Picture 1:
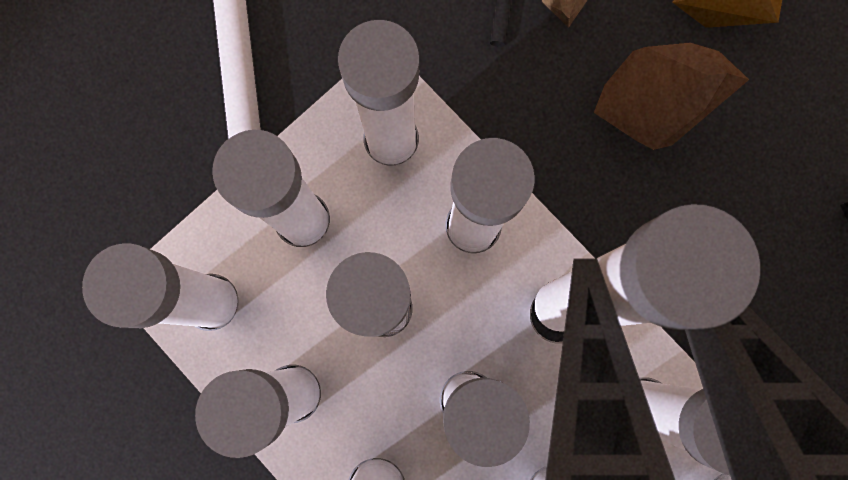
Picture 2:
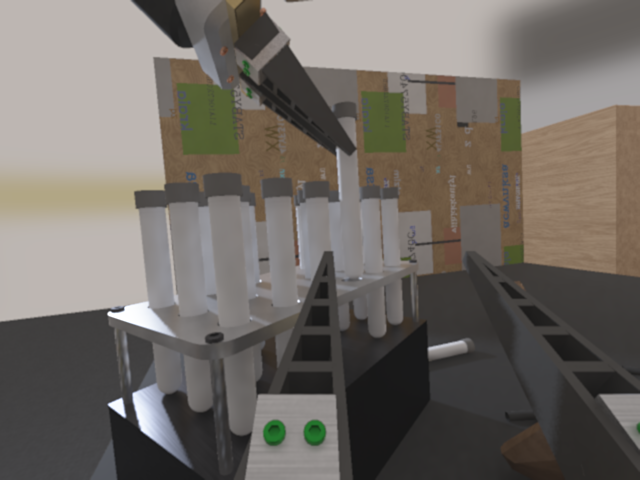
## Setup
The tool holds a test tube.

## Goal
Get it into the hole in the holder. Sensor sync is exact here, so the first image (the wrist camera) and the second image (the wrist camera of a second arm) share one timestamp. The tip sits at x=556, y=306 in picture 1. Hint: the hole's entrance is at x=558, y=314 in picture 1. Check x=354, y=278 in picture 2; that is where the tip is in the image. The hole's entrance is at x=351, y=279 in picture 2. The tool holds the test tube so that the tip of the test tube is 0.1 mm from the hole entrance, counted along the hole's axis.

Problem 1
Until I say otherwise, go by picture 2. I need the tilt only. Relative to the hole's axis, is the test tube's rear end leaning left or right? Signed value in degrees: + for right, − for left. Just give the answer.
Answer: 0.0
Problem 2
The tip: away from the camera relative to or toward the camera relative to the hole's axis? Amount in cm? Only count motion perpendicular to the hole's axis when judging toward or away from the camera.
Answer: 0.1 cm away
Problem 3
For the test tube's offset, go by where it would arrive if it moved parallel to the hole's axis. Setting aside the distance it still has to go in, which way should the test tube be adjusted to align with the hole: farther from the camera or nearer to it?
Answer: Nearer
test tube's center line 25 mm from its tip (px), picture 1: x=574, y=301
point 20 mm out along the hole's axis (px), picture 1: x=572, y=311
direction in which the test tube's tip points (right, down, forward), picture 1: [0.00, 0.13, 0.99]
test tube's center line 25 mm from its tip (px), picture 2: x=352, y=240
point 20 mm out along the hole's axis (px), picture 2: x=349, y=248
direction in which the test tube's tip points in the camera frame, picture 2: [0.07, 1.00, 0.07]
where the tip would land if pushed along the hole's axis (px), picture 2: x=354, y=279
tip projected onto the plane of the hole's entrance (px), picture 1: x=556, y=306
